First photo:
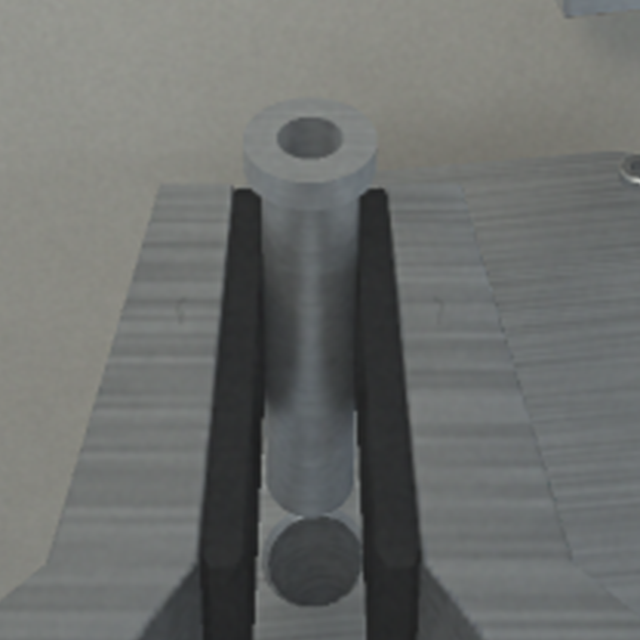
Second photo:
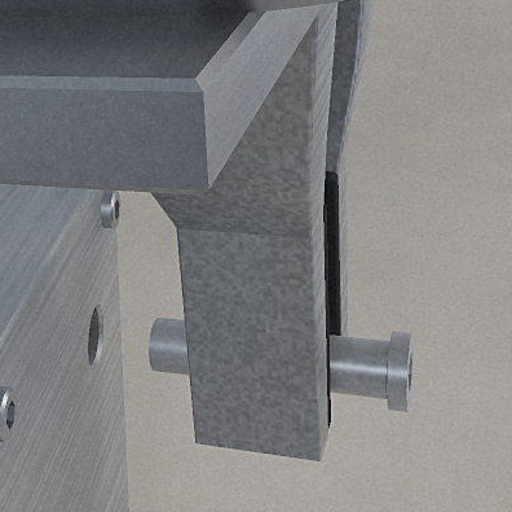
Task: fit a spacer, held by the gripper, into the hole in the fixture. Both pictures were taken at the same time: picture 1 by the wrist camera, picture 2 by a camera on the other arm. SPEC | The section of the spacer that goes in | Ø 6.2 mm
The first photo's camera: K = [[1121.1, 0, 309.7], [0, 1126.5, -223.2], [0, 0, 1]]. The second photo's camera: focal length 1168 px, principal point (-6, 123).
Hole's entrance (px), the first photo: (314, 554)
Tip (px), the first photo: (310, 475)
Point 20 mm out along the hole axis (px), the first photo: (289, 328)
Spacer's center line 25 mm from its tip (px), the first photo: (310, 181)
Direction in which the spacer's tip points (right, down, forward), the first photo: [0.00, 0.95, 0.33]
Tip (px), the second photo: (156, 344)
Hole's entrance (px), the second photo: (96, 336)
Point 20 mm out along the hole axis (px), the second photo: (266, 354)
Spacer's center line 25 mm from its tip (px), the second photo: (378, 368)
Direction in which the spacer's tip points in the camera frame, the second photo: [-0.91, -0.03, 0.41]
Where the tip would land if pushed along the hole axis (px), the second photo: (95, 337)
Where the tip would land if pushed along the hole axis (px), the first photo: (319, 555)
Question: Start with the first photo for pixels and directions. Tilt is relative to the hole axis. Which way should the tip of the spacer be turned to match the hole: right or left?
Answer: Right
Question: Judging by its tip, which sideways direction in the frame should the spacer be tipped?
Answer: Right
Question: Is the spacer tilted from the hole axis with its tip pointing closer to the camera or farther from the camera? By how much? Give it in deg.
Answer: Farther, 3 degrees
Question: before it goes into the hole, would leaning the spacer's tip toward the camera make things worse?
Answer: no
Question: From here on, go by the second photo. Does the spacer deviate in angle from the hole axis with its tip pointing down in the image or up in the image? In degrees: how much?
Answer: Up, 1 degree
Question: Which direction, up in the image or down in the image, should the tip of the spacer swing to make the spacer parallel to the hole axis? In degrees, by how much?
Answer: Down, 1 degree
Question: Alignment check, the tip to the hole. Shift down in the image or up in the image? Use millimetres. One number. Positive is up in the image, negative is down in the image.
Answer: 0.1
